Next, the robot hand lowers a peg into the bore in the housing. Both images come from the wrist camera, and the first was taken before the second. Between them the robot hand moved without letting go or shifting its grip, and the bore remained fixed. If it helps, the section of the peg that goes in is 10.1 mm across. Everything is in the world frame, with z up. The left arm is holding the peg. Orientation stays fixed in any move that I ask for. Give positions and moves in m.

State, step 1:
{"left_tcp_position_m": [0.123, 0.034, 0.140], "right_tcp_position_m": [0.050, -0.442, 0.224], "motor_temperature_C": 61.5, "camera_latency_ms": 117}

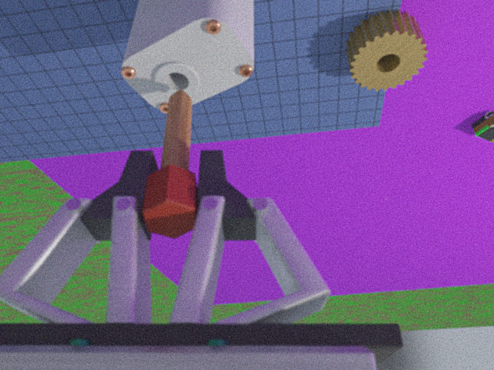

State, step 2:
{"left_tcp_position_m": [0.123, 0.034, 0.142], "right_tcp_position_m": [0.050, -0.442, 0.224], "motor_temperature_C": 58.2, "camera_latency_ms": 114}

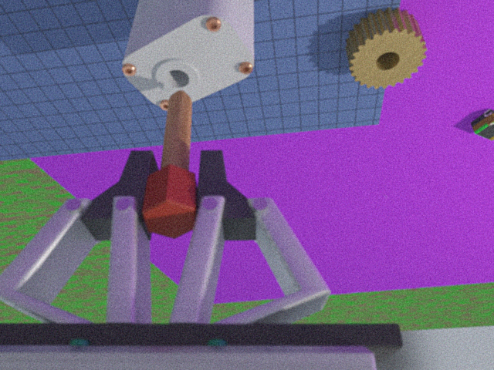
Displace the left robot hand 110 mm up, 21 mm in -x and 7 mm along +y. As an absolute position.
[0.102, 0.041, 0.252]

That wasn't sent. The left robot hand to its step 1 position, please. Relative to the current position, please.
[0.000, 0.000, -0.002]
